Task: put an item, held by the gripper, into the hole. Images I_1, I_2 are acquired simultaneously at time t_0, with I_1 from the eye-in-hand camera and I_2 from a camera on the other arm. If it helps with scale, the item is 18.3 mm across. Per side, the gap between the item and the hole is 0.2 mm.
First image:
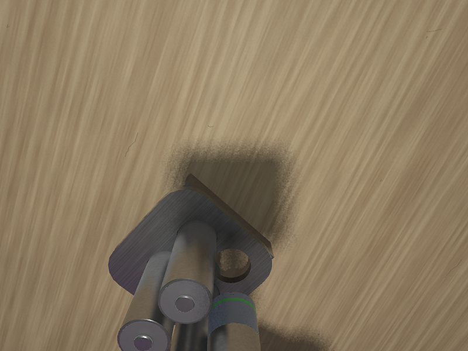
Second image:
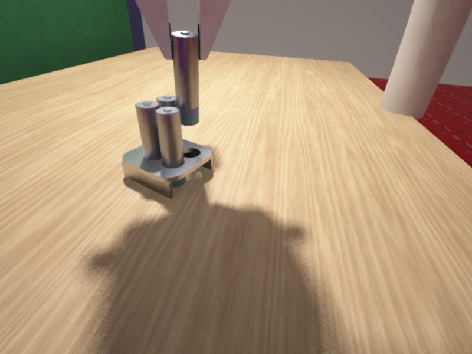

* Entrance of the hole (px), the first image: [231, 266]
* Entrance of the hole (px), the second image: [190, 152]
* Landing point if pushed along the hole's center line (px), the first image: [231, 266]
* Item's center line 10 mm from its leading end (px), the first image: [233, 330]
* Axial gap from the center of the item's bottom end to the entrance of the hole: 30.4 mm
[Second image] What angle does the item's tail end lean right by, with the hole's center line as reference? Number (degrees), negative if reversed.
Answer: 1.2
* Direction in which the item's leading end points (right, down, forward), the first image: [-0.04, -0.42, 0.91]
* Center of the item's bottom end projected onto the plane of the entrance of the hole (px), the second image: [190, 152]
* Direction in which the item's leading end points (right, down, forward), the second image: [-0.09, 0.76, 0.64]
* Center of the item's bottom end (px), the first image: [232, 309]
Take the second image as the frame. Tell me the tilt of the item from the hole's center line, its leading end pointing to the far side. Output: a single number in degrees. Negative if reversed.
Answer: 6.8
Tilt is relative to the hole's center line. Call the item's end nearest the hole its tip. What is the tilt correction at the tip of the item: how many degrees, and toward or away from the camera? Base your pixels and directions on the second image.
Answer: 6.8° toward the camera
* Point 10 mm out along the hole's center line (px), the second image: [189, 142]
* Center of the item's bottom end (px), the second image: [188, 120]
